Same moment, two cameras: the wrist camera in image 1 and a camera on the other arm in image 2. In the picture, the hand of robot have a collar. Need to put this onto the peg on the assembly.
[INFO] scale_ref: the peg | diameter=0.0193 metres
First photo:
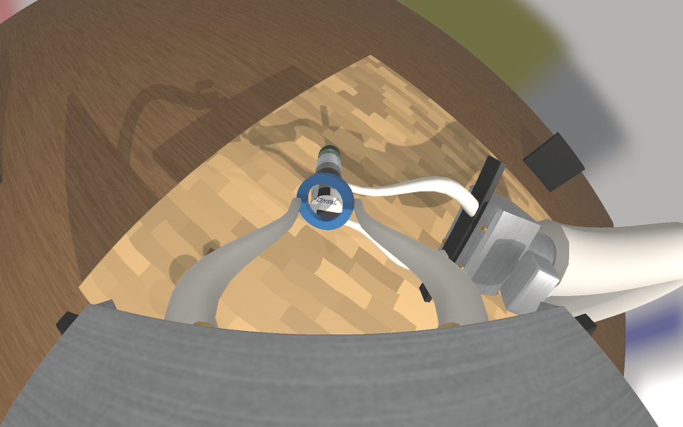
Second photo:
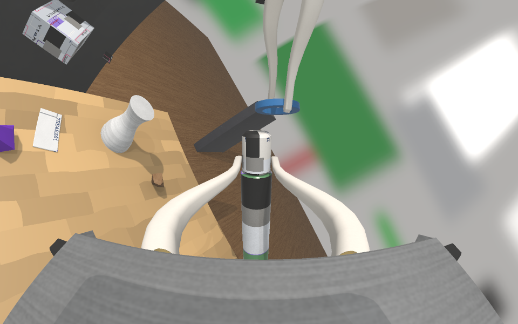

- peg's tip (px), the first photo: [325, 212]
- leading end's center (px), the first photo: [326, 200]
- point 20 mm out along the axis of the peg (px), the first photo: [324, 229]
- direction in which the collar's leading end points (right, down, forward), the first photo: [0.26, -0.38, 0.89]
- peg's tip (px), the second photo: [256, 132]
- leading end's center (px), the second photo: [277, 110]
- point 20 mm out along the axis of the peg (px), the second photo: [257, 101]
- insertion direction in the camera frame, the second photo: [-0.01, 0.95, 0.32]
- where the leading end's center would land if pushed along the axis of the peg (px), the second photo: [276, 131]
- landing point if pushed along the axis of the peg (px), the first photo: [327, 190]
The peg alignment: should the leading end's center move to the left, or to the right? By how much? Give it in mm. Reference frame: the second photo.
left, 13.1 mm
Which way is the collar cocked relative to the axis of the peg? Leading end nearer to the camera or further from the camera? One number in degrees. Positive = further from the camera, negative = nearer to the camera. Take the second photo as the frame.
-16.6
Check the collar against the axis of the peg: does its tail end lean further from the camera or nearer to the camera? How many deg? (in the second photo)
further, 16.6°
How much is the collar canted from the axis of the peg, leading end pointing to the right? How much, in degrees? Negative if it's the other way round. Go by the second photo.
1.8
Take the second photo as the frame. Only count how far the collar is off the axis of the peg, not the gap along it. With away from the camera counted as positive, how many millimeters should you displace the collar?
-3.7 mm
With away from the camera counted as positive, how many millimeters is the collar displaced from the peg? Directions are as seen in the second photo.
3.7 mm
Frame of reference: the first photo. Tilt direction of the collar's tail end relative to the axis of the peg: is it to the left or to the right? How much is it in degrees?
left, 16.5°
